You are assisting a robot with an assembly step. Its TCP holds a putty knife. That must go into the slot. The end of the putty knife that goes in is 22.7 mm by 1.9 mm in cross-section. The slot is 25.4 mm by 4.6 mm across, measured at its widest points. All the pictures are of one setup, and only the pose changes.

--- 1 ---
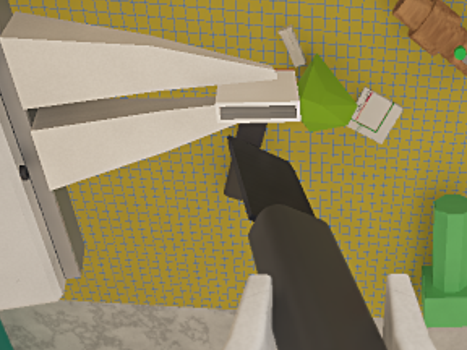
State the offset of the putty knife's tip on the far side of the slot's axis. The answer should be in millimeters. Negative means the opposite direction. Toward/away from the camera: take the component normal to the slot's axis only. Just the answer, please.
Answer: 8.0
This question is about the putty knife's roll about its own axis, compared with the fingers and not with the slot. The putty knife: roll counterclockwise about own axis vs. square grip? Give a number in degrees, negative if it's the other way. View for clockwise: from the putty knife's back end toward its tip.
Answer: -31.4
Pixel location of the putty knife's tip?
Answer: (259, 149)
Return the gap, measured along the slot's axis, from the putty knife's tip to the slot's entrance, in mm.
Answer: 11.8 mm

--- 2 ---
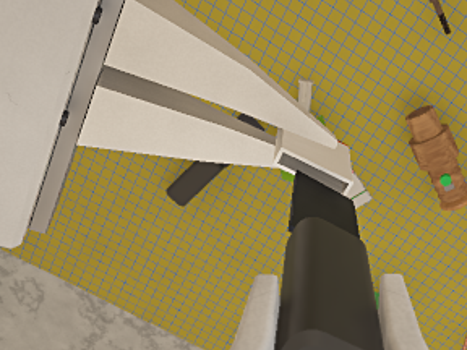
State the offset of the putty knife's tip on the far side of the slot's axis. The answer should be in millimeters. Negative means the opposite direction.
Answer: 4.4
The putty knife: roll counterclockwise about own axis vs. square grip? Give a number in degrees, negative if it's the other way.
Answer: -30.1
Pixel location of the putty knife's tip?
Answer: (324, 186)
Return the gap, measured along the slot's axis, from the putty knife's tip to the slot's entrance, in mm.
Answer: 1.0 mm

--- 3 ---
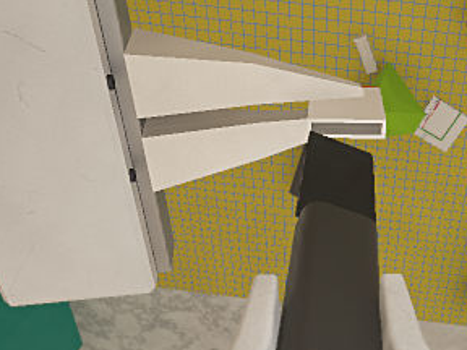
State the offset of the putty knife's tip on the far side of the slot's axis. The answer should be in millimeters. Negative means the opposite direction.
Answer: -1.7
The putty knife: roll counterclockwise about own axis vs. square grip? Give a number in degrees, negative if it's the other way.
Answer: -20.7
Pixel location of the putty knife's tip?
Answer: (341, 143)
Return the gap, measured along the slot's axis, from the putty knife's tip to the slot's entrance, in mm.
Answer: 14.9 mm

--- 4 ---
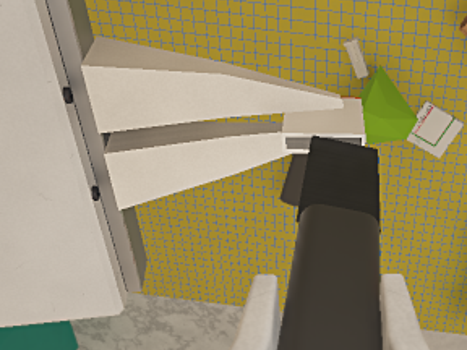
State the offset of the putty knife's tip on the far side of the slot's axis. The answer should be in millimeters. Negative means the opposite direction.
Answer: -0.4
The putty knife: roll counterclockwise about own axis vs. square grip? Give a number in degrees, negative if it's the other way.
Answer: -10.7
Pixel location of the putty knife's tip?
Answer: (344, 143)
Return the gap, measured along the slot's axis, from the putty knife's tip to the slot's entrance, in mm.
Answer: 0.8 mm
